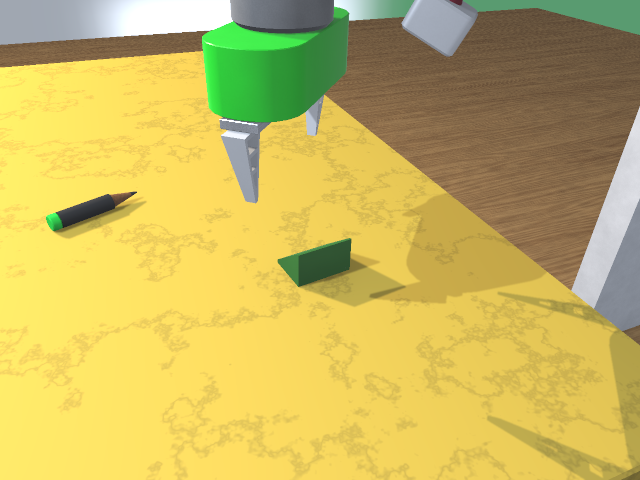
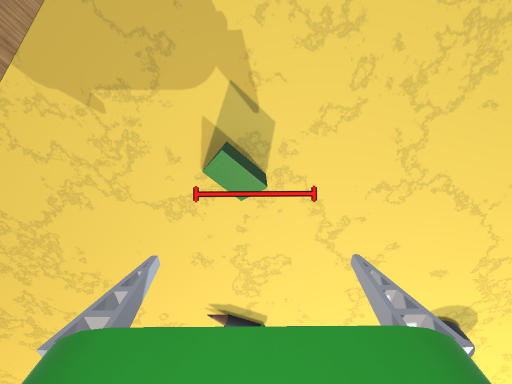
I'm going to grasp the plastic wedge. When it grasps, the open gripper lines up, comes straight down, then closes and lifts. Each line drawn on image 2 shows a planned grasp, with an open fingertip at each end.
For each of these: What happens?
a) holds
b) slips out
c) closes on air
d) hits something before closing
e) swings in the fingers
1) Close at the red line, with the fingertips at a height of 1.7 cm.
b
